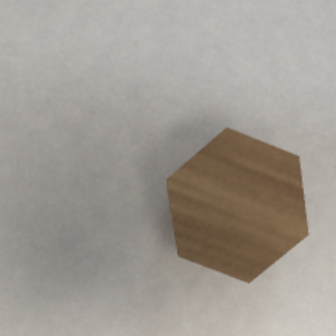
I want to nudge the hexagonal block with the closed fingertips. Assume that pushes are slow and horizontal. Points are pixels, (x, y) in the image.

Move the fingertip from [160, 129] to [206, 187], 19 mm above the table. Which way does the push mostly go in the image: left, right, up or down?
down

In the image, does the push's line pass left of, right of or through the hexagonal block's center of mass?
Through it

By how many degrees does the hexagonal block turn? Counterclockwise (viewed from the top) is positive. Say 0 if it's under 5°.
0
